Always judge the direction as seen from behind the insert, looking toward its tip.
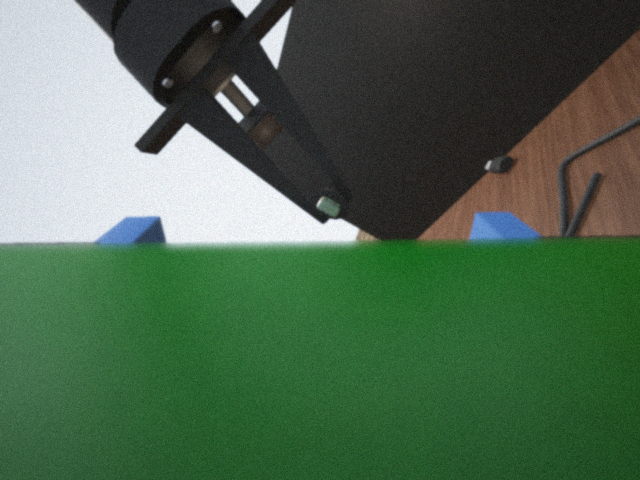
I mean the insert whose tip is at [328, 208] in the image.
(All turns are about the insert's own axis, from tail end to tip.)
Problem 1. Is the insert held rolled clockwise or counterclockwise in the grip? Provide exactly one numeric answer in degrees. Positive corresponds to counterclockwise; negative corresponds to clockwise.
-18.6
